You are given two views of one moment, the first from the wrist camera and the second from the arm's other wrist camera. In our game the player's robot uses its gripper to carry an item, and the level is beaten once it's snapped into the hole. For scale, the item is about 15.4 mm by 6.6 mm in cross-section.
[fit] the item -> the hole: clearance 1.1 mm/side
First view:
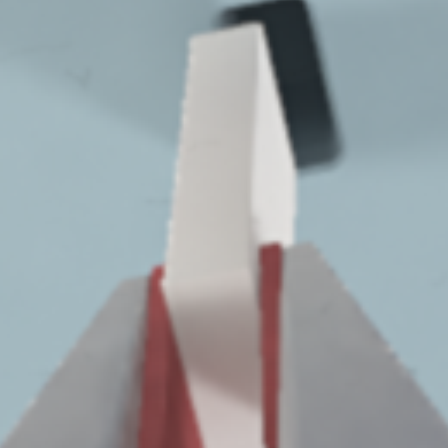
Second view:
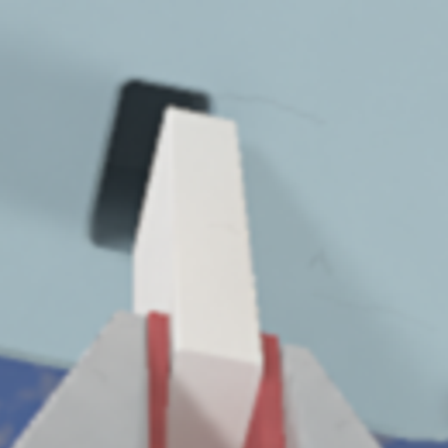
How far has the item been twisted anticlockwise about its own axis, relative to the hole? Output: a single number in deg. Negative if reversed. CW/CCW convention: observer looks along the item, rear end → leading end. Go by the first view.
0.0

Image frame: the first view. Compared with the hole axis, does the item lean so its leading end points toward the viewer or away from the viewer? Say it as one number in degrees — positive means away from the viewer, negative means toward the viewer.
-0.3

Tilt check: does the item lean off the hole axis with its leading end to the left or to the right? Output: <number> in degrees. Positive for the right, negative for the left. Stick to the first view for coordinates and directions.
1.4

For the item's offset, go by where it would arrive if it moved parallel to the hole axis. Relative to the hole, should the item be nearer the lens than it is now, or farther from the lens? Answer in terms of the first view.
Nearer

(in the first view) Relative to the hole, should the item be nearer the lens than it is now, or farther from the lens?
Nearer
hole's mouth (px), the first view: [279, 88]
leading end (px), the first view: [243, 105]
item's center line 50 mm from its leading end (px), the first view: [230, 339]
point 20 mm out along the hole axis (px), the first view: [283, 167]
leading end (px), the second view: [184, 190]
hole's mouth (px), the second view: [148, 173]
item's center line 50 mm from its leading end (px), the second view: [196, 419]
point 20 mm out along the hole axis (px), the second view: [144, 250]
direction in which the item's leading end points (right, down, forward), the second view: [-0.01, -0.39, 0.92]
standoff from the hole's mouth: 2.6 mm
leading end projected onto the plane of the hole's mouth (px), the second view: [184, 181]
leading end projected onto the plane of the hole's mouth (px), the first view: [243, 95]
